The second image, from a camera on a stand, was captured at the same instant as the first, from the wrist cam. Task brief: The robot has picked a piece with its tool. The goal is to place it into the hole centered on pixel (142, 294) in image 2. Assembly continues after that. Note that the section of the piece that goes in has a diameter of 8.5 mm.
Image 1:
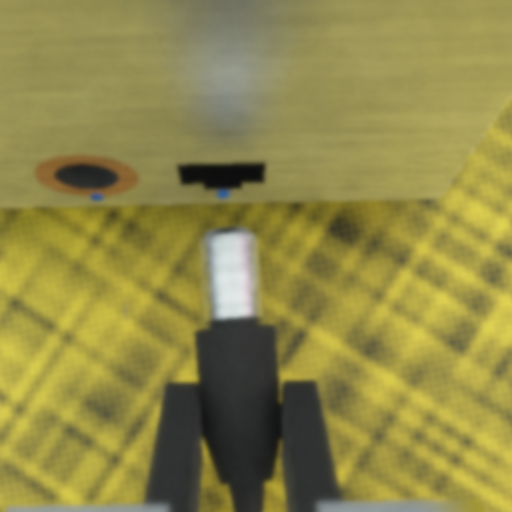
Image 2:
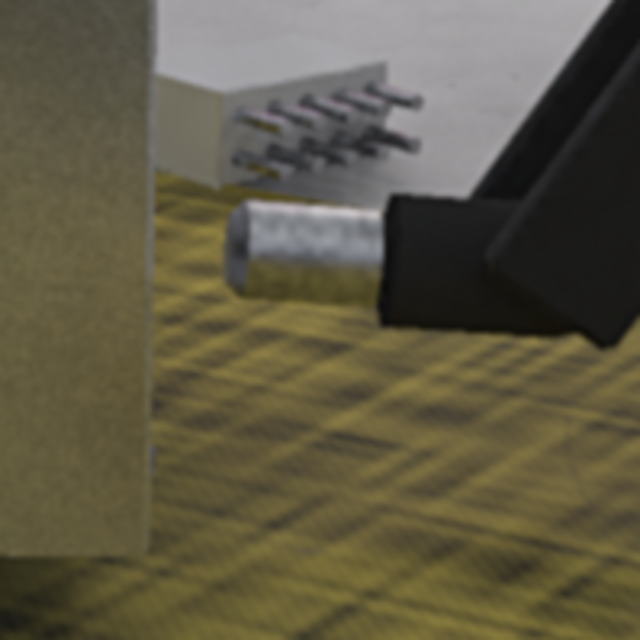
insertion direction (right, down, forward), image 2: [-1.00, 0.00, -0.05]

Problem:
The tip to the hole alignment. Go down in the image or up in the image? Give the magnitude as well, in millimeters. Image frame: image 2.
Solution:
4 mm down

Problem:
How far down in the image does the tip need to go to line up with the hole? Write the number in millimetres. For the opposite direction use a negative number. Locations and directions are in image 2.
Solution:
4
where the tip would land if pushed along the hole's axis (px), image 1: (226, 179)
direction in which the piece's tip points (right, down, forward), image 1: [-0.08, -1.00, -0.01]

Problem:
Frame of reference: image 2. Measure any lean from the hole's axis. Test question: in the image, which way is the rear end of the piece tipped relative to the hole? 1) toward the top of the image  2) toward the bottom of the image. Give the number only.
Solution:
2

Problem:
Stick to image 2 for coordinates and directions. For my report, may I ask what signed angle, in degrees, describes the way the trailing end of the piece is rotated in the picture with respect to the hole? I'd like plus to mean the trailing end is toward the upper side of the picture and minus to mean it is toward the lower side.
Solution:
-3°
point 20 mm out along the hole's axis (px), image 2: (390, 296)
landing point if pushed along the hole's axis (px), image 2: (136, 248)
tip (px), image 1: (227, 232)
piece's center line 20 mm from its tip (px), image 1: (237, 371)
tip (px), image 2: (228, 249)
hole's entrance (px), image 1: (86, 176)

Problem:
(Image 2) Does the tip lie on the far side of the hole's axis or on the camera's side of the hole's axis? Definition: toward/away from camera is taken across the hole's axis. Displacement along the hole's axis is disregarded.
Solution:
far side

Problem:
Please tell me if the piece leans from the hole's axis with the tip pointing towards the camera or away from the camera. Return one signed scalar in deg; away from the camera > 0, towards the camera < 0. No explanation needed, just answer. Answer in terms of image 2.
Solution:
-5

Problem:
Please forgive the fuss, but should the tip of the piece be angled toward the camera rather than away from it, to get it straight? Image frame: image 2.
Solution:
No
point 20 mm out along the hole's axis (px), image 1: (87, 315)

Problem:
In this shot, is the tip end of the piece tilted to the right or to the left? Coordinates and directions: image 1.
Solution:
It's tilted to the left.

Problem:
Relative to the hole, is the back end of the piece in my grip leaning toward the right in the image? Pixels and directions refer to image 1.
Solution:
Yes
